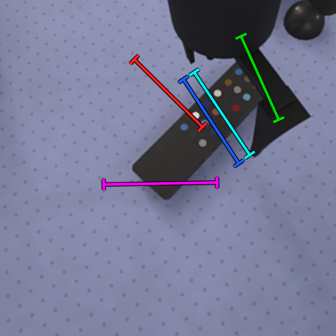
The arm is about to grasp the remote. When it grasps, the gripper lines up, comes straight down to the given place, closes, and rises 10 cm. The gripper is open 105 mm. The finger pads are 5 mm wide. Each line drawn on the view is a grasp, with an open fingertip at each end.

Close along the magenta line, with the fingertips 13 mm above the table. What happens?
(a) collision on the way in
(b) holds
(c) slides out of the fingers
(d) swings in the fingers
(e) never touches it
c
